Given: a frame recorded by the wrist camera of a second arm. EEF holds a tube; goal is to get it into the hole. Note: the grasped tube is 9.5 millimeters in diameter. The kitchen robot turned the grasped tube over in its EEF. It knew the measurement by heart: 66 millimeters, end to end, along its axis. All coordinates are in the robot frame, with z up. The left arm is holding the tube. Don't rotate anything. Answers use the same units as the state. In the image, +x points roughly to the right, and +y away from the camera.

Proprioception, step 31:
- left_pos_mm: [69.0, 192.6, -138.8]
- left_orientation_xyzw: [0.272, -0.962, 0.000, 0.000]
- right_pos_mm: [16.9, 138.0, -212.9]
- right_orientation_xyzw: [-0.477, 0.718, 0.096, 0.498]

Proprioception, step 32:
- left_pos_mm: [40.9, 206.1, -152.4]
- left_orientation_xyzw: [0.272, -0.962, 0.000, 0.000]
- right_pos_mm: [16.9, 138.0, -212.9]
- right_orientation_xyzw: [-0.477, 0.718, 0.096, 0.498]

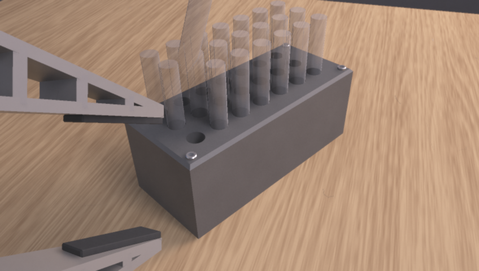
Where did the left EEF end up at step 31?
[69.0, 192.6, -138.8]
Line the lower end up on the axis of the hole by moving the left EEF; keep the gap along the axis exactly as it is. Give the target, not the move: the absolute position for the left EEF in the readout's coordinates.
[42.6, 208.1, -152.4]
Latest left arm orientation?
[0.272, -0.962, 0.000, 0.000]
